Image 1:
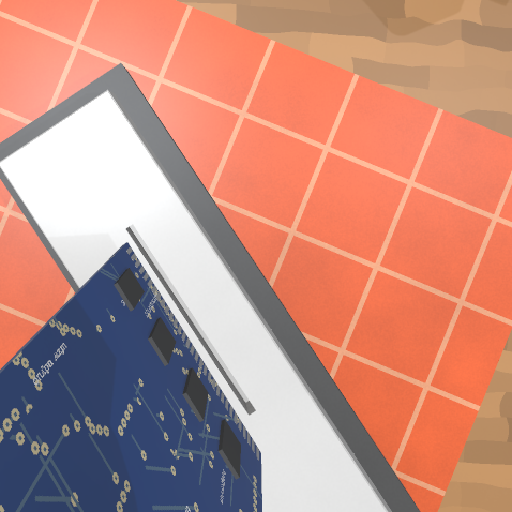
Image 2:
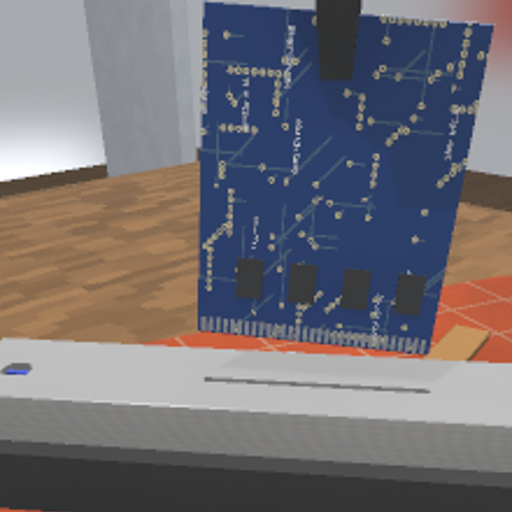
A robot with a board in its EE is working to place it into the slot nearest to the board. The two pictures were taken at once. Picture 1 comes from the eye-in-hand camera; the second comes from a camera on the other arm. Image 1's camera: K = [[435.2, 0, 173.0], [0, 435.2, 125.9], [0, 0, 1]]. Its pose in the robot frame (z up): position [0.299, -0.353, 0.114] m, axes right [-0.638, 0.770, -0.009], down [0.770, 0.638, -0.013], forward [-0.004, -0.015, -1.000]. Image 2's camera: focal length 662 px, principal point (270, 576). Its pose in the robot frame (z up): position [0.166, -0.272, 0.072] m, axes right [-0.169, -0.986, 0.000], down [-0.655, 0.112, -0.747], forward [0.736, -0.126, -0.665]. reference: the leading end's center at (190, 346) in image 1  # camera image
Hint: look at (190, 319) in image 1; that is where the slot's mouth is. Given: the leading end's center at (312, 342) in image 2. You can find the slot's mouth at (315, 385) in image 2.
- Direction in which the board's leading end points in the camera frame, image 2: [-0.08, 0.84, 0.53]
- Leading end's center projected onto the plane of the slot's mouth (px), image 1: (189, 326)
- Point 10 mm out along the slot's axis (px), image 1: (191, 335)
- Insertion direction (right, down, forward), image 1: [0.01, 0.01, 1.00]
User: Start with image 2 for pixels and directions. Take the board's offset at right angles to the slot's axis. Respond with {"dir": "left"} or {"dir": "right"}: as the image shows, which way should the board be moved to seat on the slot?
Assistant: {"dir": "right"}
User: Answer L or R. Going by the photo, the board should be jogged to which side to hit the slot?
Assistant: R
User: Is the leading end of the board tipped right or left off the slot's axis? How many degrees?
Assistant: 4° left
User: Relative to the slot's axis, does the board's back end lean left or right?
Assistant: Right
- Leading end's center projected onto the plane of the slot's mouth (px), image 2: (310, 382)
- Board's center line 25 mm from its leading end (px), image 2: (322, 241)
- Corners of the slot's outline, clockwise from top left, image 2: (205, 377), (428, 389), (429, 393), (203, 381)
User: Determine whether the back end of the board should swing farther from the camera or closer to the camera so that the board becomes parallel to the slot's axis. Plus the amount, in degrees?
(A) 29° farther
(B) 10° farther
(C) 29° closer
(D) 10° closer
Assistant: D
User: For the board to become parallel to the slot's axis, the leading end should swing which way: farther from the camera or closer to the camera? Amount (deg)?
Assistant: 10° farther
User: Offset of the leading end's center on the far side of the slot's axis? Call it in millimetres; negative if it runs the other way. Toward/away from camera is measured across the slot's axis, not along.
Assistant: 1
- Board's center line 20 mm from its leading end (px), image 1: (177, 395)
